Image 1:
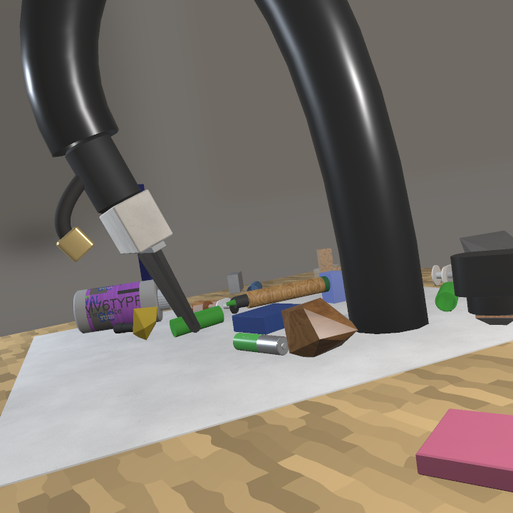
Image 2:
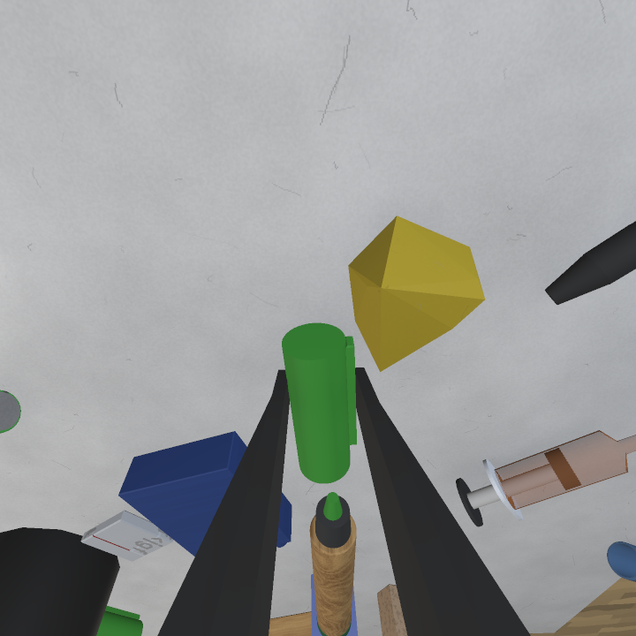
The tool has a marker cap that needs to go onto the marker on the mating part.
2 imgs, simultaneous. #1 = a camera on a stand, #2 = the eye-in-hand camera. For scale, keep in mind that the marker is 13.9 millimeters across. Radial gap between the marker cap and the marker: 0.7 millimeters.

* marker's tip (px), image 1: (226,304)
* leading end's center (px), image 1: (220,313)
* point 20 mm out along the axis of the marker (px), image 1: (209,307)
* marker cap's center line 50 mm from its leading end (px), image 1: (175,327)
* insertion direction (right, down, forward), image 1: [0.90, -0.15, 0.42]
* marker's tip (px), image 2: (332,497)
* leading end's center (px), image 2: (324,461)
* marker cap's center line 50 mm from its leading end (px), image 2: (314,348)
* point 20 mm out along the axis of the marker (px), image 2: (332,464)
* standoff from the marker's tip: 9.5 mm
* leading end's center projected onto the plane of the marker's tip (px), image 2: (325,476)
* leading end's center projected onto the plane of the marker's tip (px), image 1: (228,312)
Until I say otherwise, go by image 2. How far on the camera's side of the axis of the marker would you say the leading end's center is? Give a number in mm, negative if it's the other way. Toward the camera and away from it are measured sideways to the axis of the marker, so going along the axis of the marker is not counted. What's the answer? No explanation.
-8.2
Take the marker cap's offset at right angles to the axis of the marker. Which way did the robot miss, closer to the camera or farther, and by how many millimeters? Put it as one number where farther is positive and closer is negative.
+8.2 mm
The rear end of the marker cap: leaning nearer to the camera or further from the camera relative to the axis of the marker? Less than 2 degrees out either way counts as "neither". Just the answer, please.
further
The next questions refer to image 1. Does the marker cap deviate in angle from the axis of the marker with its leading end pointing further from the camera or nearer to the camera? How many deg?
further, 2 degrees
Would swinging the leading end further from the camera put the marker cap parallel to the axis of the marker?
no
